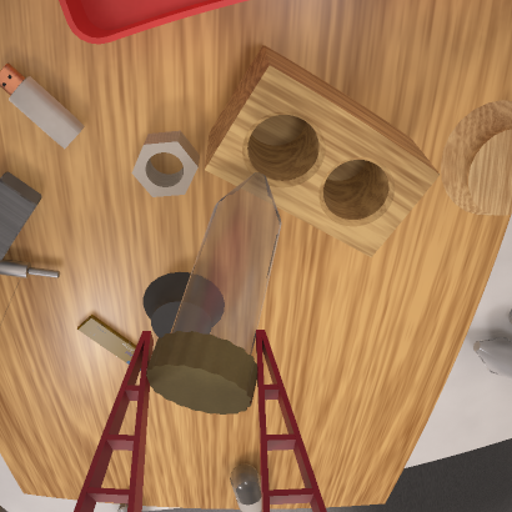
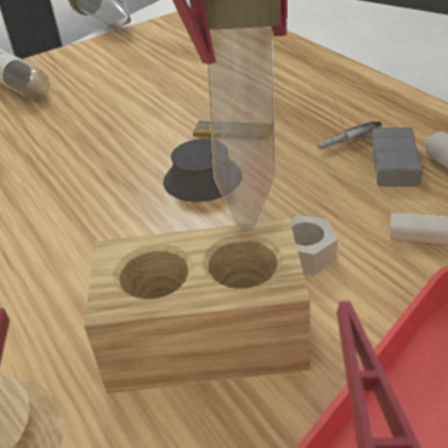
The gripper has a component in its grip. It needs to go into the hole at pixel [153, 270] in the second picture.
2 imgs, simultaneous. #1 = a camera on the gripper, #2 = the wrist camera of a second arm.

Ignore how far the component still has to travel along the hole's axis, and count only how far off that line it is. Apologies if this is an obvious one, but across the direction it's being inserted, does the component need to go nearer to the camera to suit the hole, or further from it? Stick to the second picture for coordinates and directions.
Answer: nearer
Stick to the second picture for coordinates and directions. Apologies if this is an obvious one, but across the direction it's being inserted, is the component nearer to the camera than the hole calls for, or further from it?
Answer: further
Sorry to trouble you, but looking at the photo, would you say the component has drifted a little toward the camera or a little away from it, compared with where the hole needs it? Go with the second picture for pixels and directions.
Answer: away
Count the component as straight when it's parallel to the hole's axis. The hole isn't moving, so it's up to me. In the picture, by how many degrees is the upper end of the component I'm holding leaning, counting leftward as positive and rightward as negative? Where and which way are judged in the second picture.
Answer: -4°
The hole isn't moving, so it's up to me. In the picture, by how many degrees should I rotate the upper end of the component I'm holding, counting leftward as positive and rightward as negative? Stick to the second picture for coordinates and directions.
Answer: 4°
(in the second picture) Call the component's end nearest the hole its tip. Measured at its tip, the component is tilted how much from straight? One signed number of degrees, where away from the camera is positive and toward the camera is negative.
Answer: -20°
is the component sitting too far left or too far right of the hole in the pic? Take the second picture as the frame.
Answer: too far right
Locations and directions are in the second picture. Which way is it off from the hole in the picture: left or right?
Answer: Right
